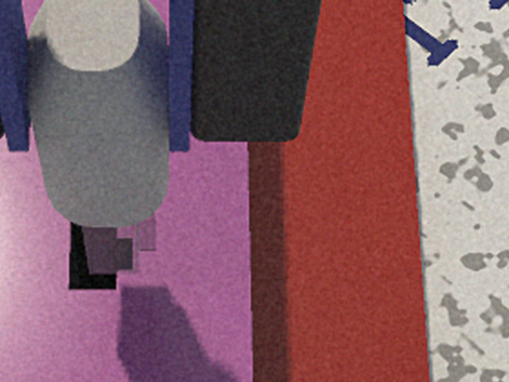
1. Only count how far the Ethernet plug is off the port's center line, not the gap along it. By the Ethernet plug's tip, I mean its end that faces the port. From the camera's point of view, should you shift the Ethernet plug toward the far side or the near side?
The far side
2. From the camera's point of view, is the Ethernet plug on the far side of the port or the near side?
The near side
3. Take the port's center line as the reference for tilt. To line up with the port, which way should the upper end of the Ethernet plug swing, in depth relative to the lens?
Away from the lens
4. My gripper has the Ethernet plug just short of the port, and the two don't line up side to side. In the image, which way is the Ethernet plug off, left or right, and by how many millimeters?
Right, 3 mm
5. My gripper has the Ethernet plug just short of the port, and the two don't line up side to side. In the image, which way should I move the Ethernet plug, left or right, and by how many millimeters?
Left, 3 mm
